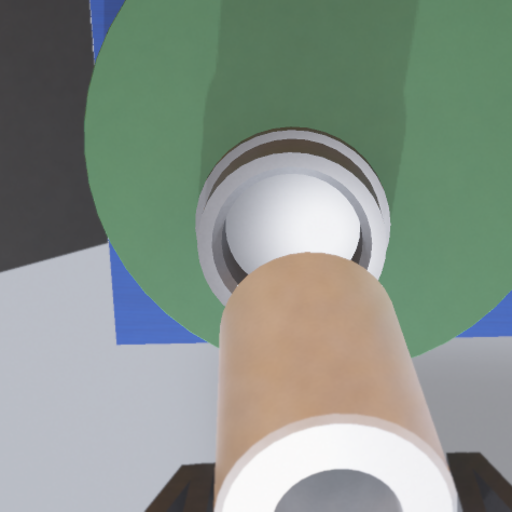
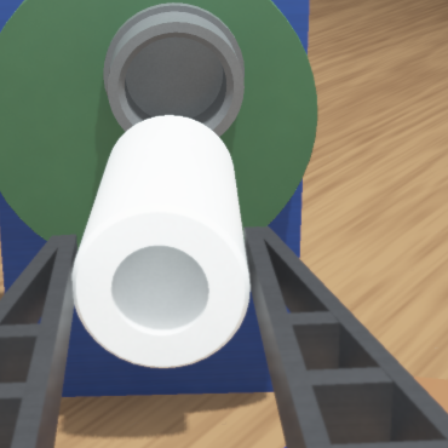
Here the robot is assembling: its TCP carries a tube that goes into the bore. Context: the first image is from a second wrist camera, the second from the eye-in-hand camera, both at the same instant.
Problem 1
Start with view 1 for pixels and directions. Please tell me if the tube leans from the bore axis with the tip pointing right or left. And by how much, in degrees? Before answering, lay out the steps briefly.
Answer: Tip at (308, 334)
30 mm back along its center line: (322, 428)
If it were straight, that would be at (308, 416)
The difference has a component of 14.3 px right
At about 7.11 px/mm, that's 14.3 / 7.11 = 2.0 mm
Its back end leans asin(2.0 / 30) = 4° that way, so its tip points left
Answer: 4° left
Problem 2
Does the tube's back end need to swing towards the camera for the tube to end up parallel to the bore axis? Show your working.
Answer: If it were straight, the tube would be seen about 22° from end-on
It's seen about 26° from end-on
Its back end leans 26 - 22 = 4° away from the camera, so its tip points towards the camera
Answer: Yes
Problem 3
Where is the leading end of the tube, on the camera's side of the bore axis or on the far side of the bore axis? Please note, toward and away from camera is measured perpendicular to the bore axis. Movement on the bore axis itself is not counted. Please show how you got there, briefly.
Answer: View 1: tip at (308, 334), bore at (292, 245)
View 2: tip at (170, 177), bore at (175, 88)
Let g be the gap along the axis, d the offset away from view 1's camera, and s the offset to the right in view 1
s ≈ 3.6 mm
In view 1 it looks 14.9 mm out along the axis: 0.3 g + 0.95 d - 0.02 s = 14.9
In view 2 it looks 20.3 mm out along the axis: 0.31 g - 0.94 d - 0.15 s = 20.3
Solving: g = 58.8 mm, d = -2.8 mm
Answer: Camera's side
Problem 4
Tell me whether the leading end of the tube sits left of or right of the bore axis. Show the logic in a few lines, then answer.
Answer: Tip at (308, 334), bore at (292, 245)
Gap along the axis ≈ 59.1 mm
Pushed straight in, it lands at (308, 233)
Its miss has a component of 16.4 px right
Scale that way ≈ 4.5 px/mm
Offset = 16.4 / 4.5 = 3.6 mm
Answer: Right
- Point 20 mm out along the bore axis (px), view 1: (290, 274)
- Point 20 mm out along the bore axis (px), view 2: (178, 110)
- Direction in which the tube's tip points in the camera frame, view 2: [0.05, -0.21, 0.98]
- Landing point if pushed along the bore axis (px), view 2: (163, 97)
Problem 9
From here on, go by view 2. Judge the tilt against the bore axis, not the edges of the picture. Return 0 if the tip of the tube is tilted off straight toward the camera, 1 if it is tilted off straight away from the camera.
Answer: 1
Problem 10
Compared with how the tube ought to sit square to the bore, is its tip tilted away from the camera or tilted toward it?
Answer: Away from the camera
